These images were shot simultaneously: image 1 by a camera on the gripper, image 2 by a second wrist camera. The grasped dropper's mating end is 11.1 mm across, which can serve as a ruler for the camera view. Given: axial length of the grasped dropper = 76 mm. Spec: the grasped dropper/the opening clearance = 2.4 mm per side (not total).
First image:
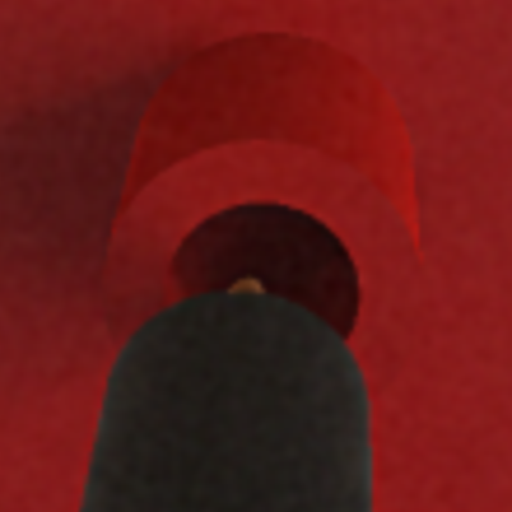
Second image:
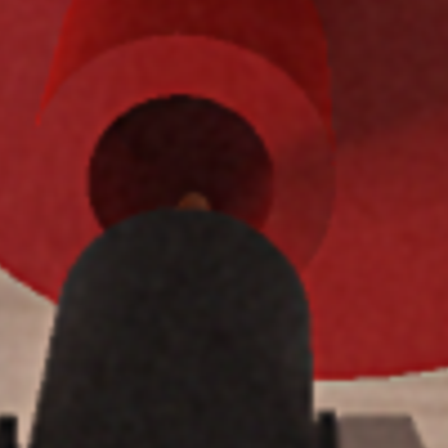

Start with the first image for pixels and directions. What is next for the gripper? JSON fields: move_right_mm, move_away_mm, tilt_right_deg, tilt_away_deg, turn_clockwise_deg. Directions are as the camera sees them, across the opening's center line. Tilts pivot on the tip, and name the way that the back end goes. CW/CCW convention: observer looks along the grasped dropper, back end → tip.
{"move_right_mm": 1.2, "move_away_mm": 1.0, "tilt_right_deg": 0, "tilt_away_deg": 0, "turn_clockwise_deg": 0}
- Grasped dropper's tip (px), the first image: (247, 290)
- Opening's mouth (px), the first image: (262, 295)
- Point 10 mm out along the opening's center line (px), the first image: (258, 342)
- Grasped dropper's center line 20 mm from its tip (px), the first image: (238, 391)
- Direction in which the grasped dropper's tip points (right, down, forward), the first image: [0.01, -0.45, 0.90]
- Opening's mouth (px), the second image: (181, 184)
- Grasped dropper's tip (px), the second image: (194, 205)
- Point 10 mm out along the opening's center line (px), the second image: (176, 229)
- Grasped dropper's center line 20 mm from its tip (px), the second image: (185, 303)
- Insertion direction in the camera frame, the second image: [0.01, -0.45, 0.89]
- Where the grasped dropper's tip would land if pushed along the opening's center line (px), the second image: (194, 197)
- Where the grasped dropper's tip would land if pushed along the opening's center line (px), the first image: (248, 282)
